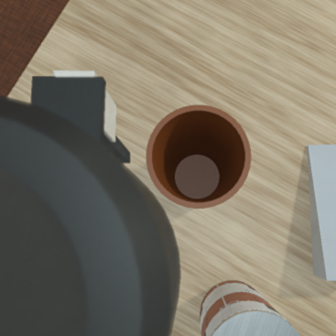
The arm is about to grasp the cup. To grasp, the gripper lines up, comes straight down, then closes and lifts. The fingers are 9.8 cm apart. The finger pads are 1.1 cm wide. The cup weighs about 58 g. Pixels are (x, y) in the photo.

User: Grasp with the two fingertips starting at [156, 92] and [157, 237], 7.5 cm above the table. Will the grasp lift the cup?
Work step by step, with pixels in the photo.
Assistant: Way in: clear.
The fingers overlap it by 3.3 cm from their tips.
They meet a corner or a slope.
That's too steep for friction to hold.
Answer: No
